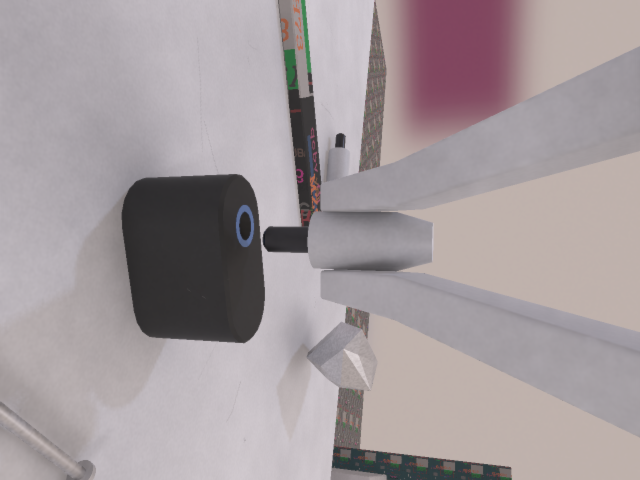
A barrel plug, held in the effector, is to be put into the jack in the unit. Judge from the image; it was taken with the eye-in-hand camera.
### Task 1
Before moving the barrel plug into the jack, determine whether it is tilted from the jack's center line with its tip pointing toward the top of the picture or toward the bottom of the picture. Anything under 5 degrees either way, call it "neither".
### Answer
neither

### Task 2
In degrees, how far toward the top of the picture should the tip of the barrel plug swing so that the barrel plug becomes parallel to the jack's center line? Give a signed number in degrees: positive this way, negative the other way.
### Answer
-1

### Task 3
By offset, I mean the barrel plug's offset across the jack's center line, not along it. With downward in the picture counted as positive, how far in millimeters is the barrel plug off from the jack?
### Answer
+2.8 mm

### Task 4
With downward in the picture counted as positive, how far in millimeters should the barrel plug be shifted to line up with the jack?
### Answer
-2.8 mm

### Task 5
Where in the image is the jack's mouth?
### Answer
[245, 226]

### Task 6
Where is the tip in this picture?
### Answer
[266, 239]

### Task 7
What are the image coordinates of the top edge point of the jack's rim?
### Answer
[245, 211]

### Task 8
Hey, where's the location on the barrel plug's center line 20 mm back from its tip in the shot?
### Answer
[358, 241]

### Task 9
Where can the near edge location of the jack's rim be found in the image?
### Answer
[238, 225]

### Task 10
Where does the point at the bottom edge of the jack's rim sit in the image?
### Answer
[245, 240]

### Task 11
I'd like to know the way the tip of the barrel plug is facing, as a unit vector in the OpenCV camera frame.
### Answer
[-0.96, -0.02, 0.26]

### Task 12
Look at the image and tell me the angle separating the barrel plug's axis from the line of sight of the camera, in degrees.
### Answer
68

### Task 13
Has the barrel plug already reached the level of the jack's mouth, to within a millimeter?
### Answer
No

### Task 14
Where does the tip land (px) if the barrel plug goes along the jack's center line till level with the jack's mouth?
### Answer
[248, 239]
